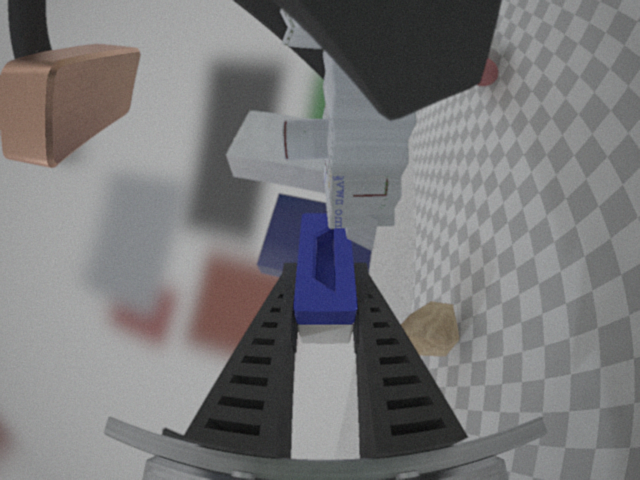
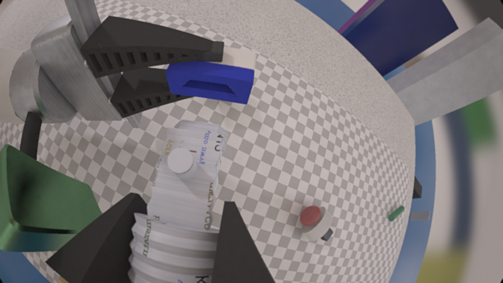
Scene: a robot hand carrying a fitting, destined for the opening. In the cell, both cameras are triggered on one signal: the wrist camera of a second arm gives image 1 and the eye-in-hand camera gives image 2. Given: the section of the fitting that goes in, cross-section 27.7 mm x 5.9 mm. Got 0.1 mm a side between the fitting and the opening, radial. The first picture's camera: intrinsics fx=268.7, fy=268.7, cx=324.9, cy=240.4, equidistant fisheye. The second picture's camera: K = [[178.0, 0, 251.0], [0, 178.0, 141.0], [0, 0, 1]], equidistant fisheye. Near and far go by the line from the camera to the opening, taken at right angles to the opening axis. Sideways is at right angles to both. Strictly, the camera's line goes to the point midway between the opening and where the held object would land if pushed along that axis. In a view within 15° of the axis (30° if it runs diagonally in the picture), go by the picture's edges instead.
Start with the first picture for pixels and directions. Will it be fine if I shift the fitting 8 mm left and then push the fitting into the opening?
Not yet. Turn the fitting 3 deg clockwise, as seen from its back end. Then make that move, and slide it straight in.
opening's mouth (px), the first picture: (325,254)
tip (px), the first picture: (353,215)
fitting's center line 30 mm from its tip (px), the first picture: (361,112)
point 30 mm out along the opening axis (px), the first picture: (325,174)
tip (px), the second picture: (200,124)
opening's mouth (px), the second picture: (207,87)
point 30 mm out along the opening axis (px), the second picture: (193,143)
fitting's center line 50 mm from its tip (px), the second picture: (179,234)
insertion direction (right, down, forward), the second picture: [0.07, -0.90, 0.43]
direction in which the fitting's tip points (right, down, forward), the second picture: [0.09, -0.90, 0.43]
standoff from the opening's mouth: 17 mm
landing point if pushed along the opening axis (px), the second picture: (207,97)
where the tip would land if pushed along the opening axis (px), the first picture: (349,255)
